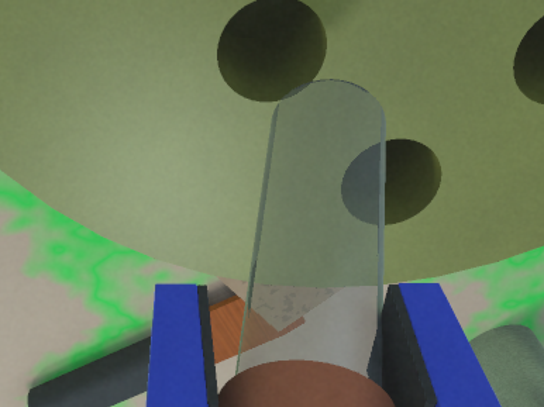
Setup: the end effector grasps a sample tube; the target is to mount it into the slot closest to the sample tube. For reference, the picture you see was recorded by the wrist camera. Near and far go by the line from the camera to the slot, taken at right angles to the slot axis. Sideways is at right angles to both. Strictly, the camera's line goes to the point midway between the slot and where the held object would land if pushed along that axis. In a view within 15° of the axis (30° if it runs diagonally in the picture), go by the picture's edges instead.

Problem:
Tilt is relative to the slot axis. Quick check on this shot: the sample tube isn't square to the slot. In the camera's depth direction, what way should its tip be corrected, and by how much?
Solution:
Away from the camera, 5°
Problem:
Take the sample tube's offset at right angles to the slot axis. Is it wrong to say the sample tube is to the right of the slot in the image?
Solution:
No
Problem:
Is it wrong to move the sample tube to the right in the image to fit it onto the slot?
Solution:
Yes
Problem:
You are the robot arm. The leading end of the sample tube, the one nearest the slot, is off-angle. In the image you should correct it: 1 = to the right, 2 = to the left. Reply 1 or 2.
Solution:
2
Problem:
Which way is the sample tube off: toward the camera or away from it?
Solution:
Away from the camera, 4.9 mm.
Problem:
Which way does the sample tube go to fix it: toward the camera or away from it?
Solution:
Toward the camera, 4.9 mm.
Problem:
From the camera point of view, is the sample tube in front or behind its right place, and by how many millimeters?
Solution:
Behind, 4.9 mm
